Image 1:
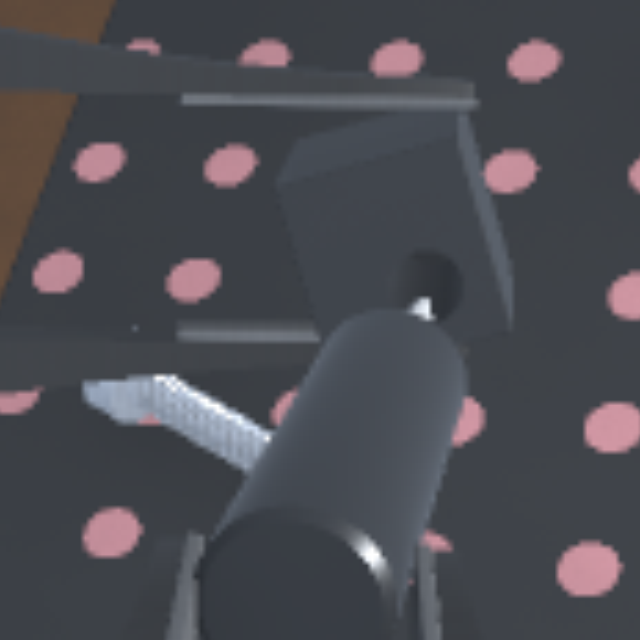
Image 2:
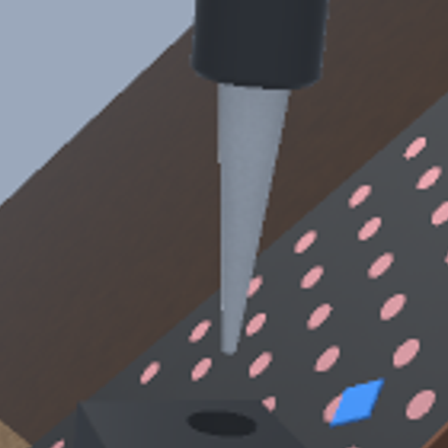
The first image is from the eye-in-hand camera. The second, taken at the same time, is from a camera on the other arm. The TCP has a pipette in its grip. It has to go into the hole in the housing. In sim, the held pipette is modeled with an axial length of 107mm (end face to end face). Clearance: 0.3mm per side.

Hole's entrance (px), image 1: (426, 287)
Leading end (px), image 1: (424, 304)
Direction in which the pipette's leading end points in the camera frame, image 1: [0.15, -0.03, 0.99]
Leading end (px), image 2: (228, 350)
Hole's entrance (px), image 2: (222, 423)
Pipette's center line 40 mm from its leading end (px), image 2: (257, 51)
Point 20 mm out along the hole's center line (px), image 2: (237, 280)
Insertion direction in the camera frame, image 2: [-0.08, 0.98, 0.16]
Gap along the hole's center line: 10 mm
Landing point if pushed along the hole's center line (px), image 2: (221, 423)
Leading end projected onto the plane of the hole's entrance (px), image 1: (426, 286)
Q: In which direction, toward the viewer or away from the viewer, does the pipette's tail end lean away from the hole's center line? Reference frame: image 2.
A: Toward
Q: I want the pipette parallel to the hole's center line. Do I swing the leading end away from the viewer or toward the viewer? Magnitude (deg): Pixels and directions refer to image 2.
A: Toward, 3.9 deg
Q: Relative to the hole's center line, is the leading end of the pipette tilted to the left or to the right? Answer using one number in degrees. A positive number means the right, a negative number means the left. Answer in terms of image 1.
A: 3.8
